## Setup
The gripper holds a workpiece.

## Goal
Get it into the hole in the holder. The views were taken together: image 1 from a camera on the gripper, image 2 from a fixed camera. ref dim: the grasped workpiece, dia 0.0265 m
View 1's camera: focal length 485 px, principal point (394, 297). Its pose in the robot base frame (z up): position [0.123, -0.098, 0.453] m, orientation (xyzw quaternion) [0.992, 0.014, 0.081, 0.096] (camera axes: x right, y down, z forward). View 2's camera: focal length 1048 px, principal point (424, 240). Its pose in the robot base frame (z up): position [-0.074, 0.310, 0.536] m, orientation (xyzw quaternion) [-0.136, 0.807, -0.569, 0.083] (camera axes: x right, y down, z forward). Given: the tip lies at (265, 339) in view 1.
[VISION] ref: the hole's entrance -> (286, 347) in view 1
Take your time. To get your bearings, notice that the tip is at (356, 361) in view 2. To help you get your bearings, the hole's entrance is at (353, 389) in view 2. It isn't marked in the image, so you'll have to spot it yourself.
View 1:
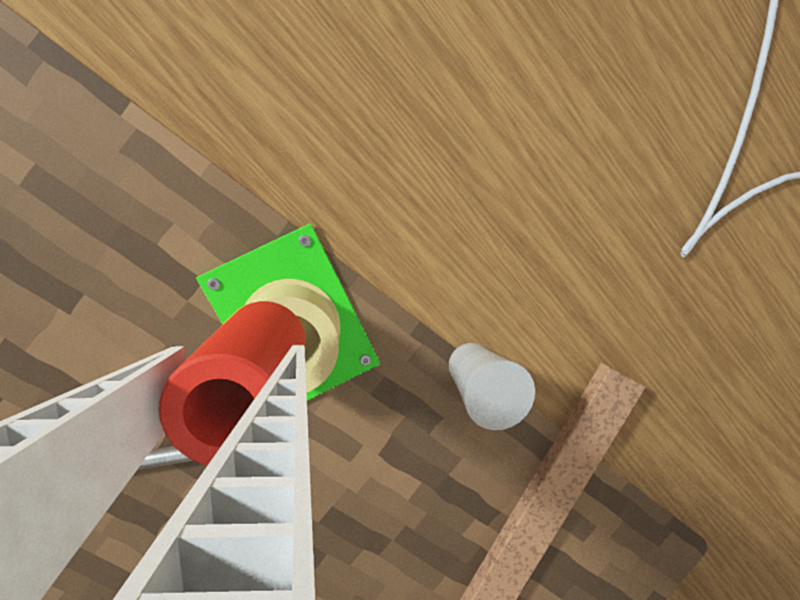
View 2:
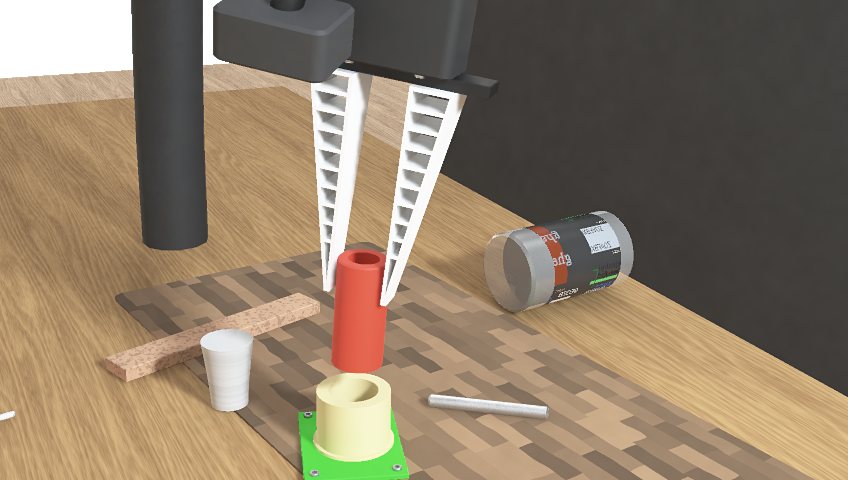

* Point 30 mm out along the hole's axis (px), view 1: (281, 375)
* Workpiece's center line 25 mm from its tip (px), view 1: (250, 364)
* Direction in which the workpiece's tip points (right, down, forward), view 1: [-0.09, -0.19, 0.98]
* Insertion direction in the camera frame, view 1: [-0.16, -0.19, 0.97]
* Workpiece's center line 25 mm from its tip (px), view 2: (359, 317)
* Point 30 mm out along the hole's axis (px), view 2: (353, 338)
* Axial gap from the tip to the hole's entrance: 22.5 mm
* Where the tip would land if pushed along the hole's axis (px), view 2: (356, 399)
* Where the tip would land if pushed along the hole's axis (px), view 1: (271, 323)
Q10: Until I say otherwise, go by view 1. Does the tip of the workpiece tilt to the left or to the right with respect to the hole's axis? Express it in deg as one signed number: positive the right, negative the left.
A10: 3.7
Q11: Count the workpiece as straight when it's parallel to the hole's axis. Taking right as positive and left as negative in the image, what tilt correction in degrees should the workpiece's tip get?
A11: -3.7°
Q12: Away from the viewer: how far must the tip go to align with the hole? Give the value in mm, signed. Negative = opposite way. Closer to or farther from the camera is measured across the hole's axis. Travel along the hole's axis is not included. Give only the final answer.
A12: 7.9
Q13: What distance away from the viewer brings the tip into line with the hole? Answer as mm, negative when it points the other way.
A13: 7.9
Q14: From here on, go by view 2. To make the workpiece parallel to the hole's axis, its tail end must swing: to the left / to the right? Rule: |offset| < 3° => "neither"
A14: Left
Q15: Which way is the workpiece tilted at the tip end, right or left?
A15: Left
